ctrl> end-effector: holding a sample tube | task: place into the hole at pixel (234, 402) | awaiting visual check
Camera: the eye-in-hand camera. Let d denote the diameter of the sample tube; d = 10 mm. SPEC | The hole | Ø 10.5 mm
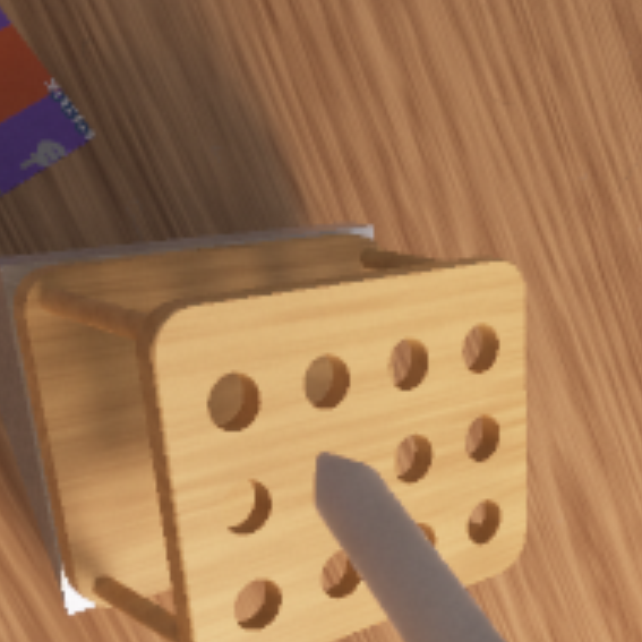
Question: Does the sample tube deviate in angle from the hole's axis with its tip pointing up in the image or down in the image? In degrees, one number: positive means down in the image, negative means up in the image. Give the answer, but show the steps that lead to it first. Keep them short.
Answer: Tip at (324, 459)
30 mm back along its center line: (412, 583)
If it were straight, that would be at (466, 512)
The difference has a component of 84.7 px down in the image
At about 7.9 px/mm, that's 84.7 / 7.9 = 10.7 mm
Its tail end leans asin(10.7 / 30) = 21° that way, so its tip points up in the image
So: -21
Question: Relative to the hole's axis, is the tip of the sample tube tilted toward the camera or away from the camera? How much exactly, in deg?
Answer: Away, 6°
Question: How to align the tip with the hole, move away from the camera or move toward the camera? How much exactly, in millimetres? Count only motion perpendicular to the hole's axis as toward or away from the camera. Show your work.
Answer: Tip at (324, 459), hole at (234, 402)
Gap along the axis ≈ 43.4 mm
Pushed straight in, it lands at (166, 400)
Its miss has a component of 64.8 px toward the camera
Scale that way ≈ 5.27 px/mm
Offset = 64.8 / 5.27 = 12.3 mm
So: Away, 12.3 mm
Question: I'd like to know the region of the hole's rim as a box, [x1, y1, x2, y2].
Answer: [207, 372, 260, 431]
